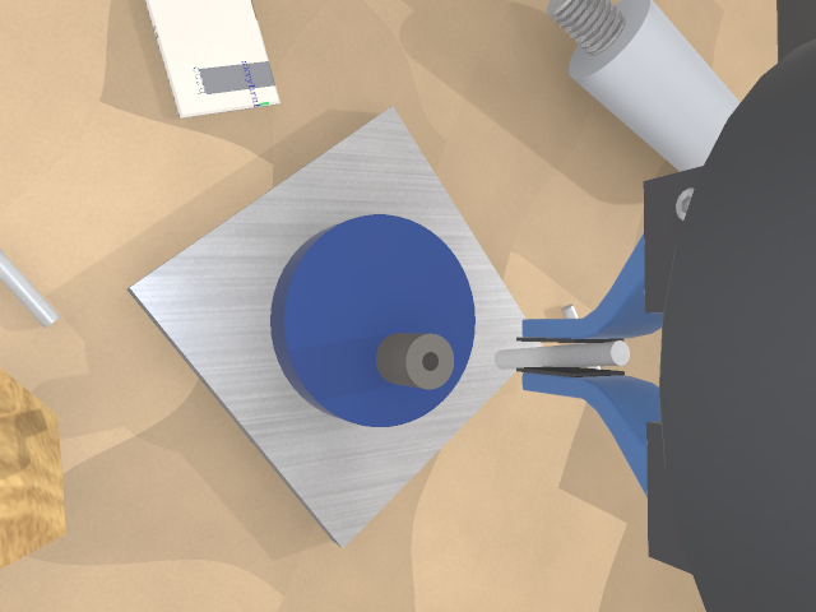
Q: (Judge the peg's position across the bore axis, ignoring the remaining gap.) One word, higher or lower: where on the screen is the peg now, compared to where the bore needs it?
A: higher
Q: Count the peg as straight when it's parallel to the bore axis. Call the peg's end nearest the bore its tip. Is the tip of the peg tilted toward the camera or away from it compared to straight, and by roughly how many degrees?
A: Away from the camera, 2°
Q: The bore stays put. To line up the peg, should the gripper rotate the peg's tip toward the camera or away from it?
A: Rotate the tip 2° toward the camera.
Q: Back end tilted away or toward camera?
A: toward
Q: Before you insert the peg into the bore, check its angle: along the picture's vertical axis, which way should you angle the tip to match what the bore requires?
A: Up
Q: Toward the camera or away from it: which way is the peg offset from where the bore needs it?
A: Away
